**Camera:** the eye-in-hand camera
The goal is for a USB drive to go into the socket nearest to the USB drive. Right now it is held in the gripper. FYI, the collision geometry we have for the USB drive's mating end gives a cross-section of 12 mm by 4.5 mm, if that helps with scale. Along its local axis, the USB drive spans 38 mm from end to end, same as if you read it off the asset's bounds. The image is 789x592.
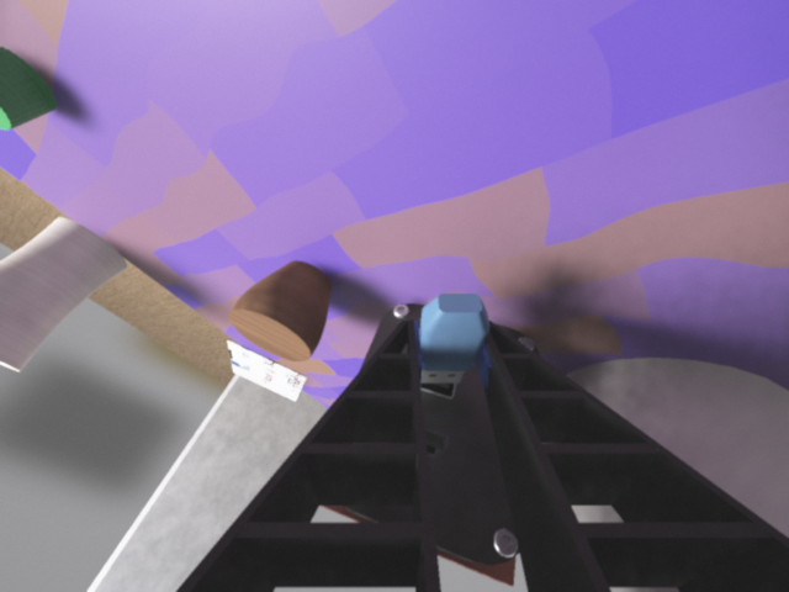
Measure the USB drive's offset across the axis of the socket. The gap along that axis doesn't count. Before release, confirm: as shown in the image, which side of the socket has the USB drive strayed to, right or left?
Right

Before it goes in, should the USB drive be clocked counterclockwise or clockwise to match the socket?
clockwise

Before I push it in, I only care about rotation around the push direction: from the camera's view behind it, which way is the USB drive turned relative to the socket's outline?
Counterclockwise

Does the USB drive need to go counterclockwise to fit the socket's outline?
No

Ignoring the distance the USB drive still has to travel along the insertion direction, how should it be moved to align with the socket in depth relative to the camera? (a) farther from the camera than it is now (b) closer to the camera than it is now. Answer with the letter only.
b
